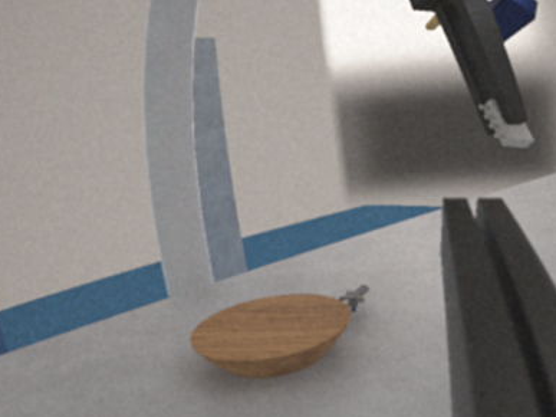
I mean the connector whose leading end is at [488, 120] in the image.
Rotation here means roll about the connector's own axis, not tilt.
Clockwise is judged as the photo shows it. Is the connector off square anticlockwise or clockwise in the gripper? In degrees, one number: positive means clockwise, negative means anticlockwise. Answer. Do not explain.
-14
